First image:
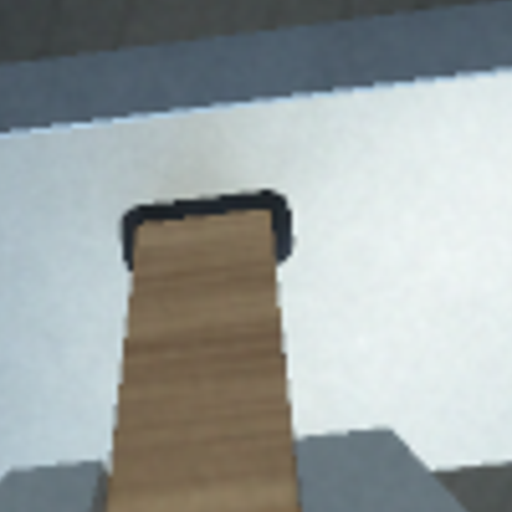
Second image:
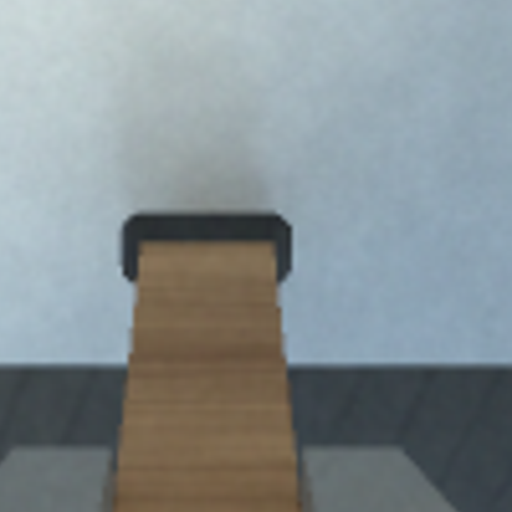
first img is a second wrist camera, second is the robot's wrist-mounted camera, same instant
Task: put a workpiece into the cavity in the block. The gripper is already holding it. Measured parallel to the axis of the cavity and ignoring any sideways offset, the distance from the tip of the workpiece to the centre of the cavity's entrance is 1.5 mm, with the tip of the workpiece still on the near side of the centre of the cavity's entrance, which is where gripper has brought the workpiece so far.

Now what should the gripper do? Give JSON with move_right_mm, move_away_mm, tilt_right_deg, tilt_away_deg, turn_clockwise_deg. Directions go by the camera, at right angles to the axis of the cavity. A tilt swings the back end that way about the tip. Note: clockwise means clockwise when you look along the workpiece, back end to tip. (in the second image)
{"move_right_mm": -0.1, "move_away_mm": -0.7, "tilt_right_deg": 0, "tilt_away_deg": 0, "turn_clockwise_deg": 0}
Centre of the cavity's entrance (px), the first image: [206, 236]
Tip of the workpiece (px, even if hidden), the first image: [205, 234]
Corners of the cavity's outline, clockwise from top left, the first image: [115, 208], [288, 187], [296, 263], [127, 283]
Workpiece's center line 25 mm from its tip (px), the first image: [205, 317]
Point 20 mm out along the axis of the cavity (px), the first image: [206, 299]
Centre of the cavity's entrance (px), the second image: [206, 250]
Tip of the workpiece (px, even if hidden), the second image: [207, 260]
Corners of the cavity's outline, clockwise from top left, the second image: [120, 212], [292, 212], [290, 288], [122, 288]
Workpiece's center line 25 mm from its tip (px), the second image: [207, 345]
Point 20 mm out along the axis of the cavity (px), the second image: [206, 315]
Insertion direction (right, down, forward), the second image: [0.00, -0.50, 0.87]
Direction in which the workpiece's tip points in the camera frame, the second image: [0.00, -0.50, 0.87]
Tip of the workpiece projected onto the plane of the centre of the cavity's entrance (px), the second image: [207, 256]
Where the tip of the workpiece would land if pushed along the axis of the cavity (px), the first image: [205, 230]
